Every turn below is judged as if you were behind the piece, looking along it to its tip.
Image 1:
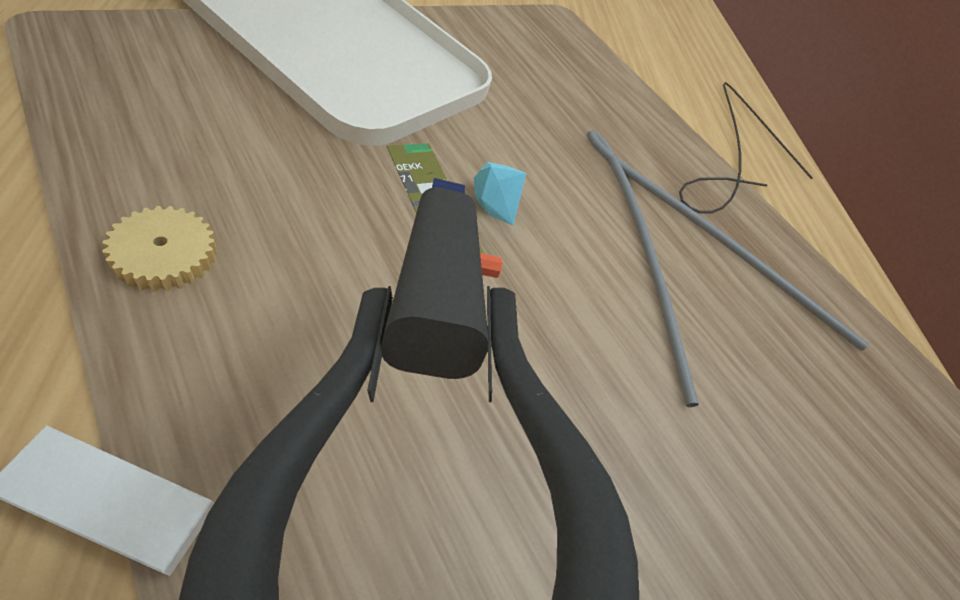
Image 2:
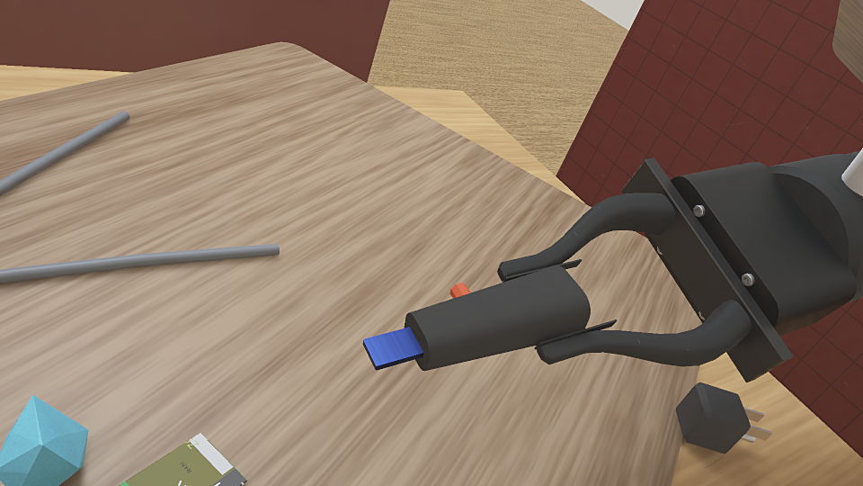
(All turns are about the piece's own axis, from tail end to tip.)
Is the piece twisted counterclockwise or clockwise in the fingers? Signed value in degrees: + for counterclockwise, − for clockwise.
-15.4
